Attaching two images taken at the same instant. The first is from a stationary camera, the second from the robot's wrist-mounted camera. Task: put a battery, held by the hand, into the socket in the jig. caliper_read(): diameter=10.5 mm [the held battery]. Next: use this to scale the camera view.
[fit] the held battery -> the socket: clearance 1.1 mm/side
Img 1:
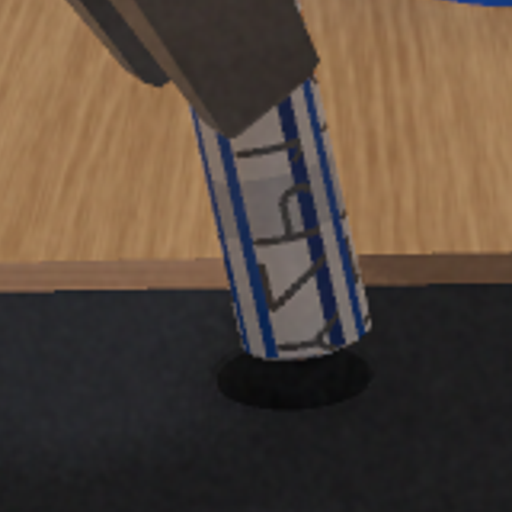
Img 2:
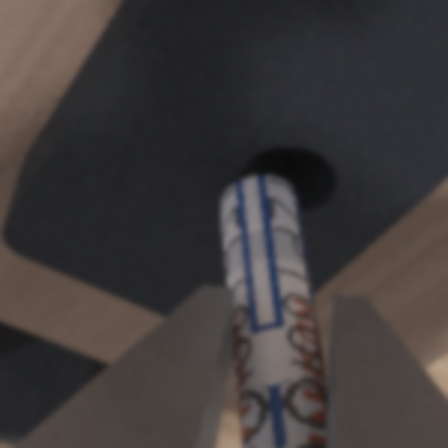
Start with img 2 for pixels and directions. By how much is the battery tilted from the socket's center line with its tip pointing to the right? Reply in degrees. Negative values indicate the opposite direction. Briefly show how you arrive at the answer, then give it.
Tip at [259, 203]
30 mm back along its center line: [281, 382]
If it were straight, that would be at [238, 390]
The difference has a component of 42.0 px to the right
At about 8.58 px/mm, that's 42.0 / 8.58 = 4.9 mm
Its back end leans asin(4.9 / 30) = 9° that way, so its tip points to the left
=> -9
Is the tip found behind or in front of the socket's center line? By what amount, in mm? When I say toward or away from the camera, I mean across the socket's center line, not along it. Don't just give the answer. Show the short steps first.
Img 2: tip at [259, 203], socket at [289, 181]
Img 1: tip at [307, 338], socket at [293, 371]
Let g be the gap along the axis, d the offset away from img 2's camera, and s the offset to the right in img 2
s ≈ -3.9 mm
In img 2 it looks 3.2 mm out along the axis: 0.72 g + 0.7 d + 0.01 s = 3.2
In img 1 it looks 1.4 mm across the axis (right is positive): 0.93 d - 0.38 s = 1.4
Solving: g = 4.6 mm, d = -0.1 mm
=> 0.1 mm in front
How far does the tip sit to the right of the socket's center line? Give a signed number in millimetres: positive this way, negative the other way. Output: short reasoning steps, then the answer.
Tip at [259, 203], socket at [289, 181]
Gap along the axis ≈ 4.6 mm
Pushed straight in, it lands at [261, 178]
Its miss has a component of 28.1 px to the left
Scale that way ≈ 7.27 px/mm
Offset = 28.1 / 7.27 = 3.9 mm
=> -3.9
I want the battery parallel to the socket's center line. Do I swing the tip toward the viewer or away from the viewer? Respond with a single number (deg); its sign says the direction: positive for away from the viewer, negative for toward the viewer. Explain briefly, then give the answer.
If it were straight, the battery would be seen about 47° from end-on
It's seen about 44° from end-on
Its back end leans 47 - 44 = 3° toward the viewer, so its tip points away from the viewer
=> -3
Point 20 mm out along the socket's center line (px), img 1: [272, 145]
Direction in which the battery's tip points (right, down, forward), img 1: [0.24, 0.97, 0.10]
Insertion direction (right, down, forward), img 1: [0.14, 0.96, 0.25]
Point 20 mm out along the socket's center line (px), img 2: [279, 296]
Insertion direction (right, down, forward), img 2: [0.09, -0.79, 0.61]
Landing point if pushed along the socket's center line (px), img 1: [312, 390]
